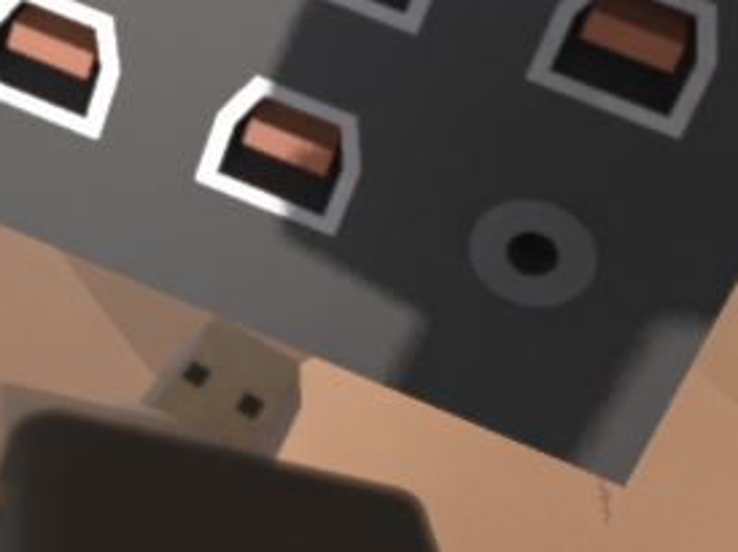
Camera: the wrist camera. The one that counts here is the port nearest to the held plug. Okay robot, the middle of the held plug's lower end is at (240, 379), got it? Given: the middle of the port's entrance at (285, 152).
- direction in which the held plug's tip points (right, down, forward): [0.43, -0.40, 0.81]
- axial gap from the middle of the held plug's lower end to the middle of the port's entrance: 27.9 mm
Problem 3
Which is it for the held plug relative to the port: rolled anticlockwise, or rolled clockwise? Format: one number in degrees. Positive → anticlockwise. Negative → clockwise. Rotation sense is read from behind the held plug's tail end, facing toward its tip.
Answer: -2.5
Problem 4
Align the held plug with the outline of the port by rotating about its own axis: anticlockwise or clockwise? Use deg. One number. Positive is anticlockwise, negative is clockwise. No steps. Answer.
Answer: 2.5
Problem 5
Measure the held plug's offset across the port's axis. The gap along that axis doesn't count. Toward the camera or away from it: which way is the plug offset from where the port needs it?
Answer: Toward
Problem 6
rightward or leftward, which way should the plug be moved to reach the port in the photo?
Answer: leftward
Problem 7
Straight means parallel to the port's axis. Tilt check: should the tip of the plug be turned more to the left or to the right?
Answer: left
